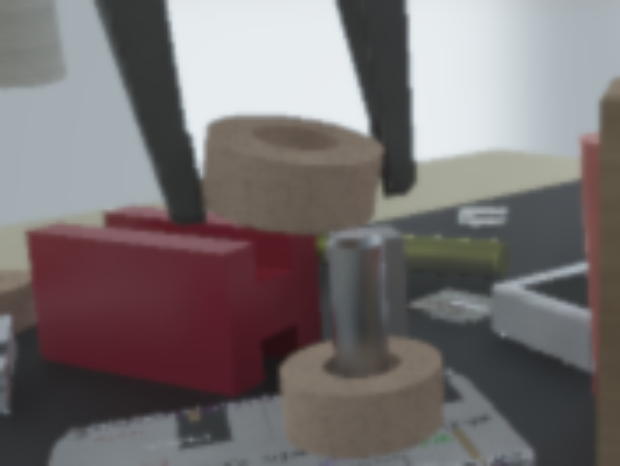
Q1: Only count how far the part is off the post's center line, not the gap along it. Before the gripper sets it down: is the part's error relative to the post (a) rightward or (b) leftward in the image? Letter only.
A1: b

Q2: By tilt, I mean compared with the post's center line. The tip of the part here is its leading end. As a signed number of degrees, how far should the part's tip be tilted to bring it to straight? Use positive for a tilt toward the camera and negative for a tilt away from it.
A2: +9°

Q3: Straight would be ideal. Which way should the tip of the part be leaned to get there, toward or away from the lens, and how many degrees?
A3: Toward the lens, 9°

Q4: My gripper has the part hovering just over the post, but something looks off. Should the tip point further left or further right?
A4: Further right.

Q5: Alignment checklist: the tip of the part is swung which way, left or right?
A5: left

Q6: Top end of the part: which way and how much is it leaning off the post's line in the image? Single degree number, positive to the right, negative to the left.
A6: 10°
